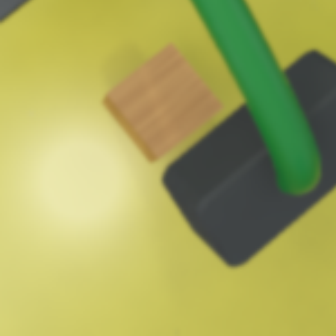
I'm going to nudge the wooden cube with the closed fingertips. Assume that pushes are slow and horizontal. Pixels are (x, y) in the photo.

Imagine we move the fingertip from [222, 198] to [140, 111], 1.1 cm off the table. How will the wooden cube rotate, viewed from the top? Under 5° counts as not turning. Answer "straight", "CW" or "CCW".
CW
